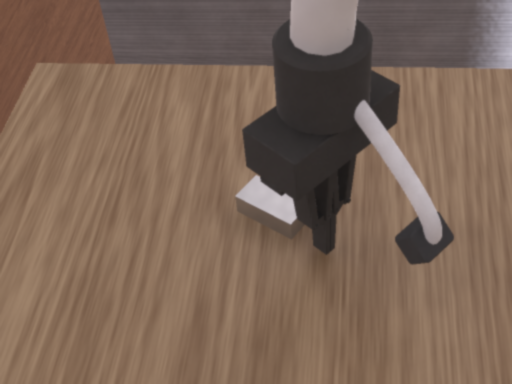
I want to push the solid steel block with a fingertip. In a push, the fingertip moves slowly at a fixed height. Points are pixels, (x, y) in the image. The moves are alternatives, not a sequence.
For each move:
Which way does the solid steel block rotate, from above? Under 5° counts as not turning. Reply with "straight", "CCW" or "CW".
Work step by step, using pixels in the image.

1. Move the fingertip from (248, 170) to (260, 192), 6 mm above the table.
Center of mass: (273, 206)
Looking along the push, its line passes 3 mm right of the center of mass.
That leaves almost no lever to turn it.
Answer: straight

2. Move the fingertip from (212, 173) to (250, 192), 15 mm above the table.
Center of mass: (273, 206)
The line of the push goes through the center of mass.
That leaves almost no lever to turn it.
Answer: straight
